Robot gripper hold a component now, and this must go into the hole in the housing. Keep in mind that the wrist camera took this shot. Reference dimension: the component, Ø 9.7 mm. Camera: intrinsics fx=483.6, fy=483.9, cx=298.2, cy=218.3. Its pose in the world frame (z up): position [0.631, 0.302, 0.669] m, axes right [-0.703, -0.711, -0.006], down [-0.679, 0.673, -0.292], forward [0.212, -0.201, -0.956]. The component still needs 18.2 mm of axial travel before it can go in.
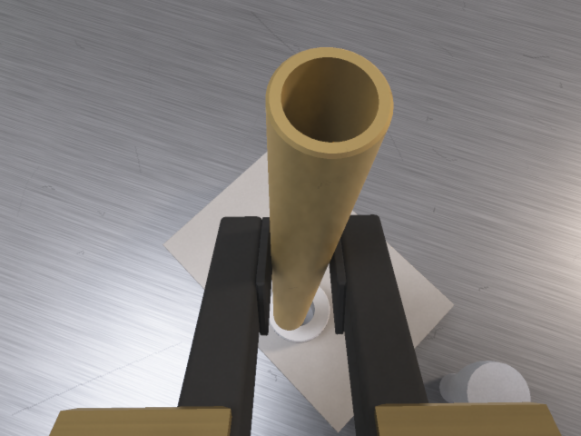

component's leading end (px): (289, 314)
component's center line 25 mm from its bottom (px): (291, 301)
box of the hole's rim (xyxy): [282, 293, 314, 326]
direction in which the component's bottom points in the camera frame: [-0.04, 0.32, 0.95]
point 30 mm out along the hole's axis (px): (297, 297)
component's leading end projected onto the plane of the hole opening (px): (290, 319)
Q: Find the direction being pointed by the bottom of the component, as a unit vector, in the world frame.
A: [0.01, 0.06, -1.00]
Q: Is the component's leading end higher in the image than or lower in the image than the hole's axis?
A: lower
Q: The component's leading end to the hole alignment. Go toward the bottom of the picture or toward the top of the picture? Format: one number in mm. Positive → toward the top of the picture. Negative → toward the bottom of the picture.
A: 3.6
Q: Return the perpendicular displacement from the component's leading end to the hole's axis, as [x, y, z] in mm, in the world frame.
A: [0.7, -4.4, 0.0]
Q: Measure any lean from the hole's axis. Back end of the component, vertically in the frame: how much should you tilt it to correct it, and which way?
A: 2°, down
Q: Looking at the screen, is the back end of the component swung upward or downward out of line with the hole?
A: upward
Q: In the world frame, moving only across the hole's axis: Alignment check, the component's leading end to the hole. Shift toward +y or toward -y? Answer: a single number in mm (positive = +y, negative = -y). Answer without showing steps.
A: -4.4
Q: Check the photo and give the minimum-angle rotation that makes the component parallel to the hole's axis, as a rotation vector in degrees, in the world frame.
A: [-3, 1, 0]
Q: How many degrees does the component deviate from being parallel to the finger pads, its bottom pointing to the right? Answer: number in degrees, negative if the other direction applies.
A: -3
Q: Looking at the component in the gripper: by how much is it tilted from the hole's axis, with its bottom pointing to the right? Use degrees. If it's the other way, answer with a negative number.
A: -3
